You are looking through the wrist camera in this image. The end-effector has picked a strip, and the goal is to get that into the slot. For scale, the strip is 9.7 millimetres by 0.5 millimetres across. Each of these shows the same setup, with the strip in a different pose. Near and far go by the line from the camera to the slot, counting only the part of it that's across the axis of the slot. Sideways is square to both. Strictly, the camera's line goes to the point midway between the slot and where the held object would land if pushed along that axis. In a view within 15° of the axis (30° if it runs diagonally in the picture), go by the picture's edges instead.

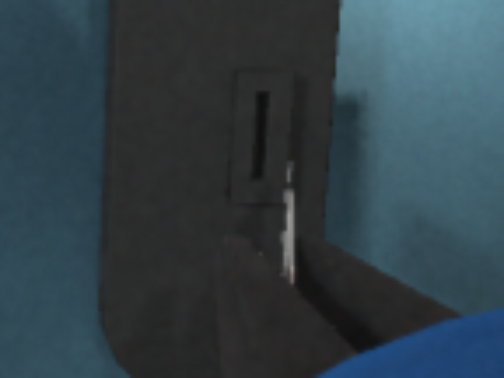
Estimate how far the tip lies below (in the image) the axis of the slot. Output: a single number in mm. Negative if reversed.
5.8
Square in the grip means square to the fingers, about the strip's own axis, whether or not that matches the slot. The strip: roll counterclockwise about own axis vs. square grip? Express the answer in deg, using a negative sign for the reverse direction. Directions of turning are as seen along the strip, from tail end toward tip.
1
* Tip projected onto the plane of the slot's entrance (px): [271, 185]

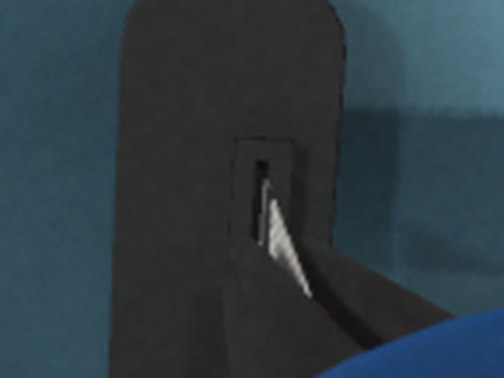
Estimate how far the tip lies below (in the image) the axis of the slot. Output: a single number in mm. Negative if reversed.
0.0
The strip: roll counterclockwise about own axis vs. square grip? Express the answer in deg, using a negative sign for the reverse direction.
0
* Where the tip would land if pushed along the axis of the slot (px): [258, 206]

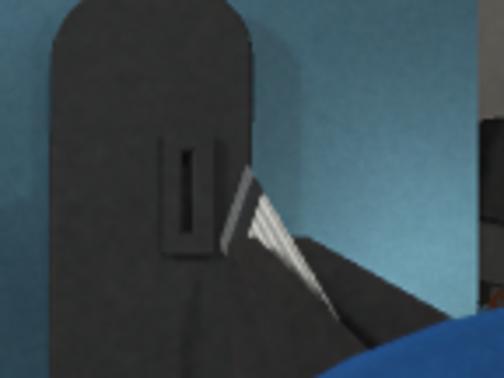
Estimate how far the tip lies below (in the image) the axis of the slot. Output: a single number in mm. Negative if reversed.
1.7
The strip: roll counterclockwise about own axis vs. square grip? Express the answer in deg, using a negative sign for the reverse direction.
-14
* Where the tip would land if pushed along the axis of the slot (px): [201, 205]

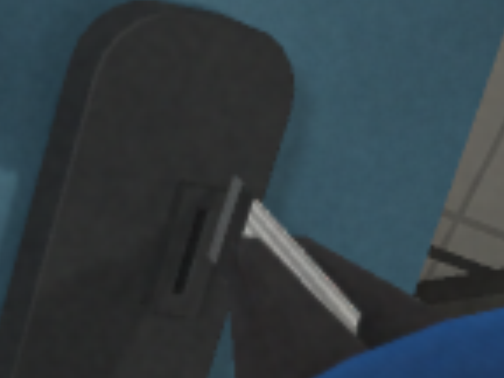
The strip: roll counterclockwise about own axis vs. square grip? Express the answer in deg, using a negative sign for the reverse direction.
-14
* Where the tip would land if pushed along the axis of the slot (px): [212, 209]

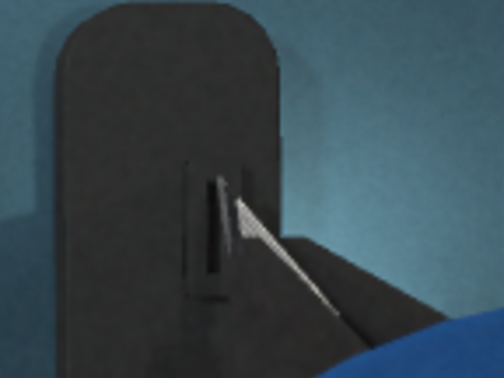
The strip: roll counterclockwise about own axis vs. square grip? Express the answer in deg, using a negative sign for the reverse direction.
11
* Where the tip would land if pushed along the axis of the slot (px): [215, 215]

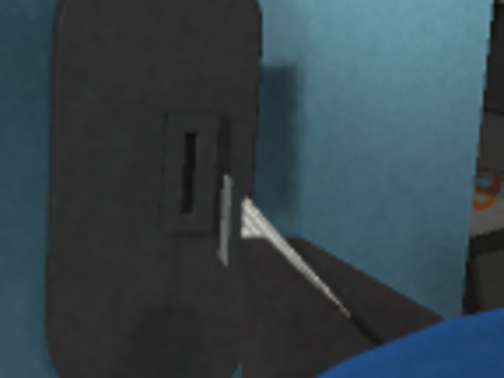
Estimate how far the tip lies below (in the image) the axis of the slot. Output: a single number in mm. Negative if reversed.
0.0
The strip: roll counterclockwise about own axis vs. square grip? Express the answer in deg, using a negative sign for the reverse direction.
0
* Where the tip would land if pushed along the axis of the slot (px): [190, 173]

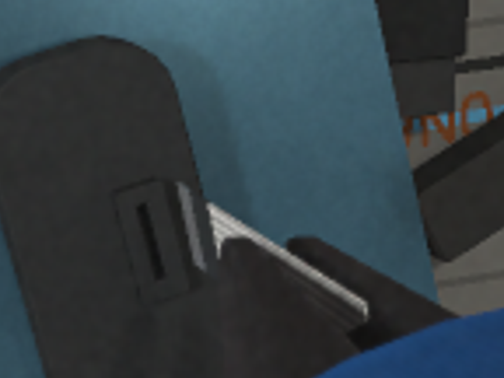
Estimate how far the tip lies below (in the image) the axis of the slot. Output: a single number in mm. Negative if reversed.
-8.1
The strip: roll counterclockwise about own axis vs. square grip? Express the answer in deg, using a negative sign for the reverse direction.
14
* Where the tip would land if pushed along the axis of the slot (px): [132, 183]

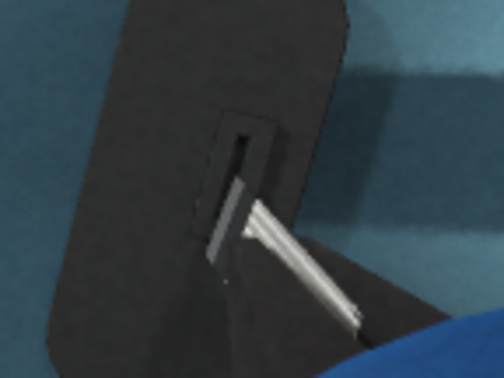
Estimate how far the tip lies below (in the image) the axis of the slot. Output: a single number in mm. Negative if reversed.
2.4
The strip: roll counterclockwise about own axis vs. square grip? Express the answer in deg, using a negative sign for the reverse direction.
-18
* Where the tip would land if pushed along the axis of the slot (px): [218, 197]
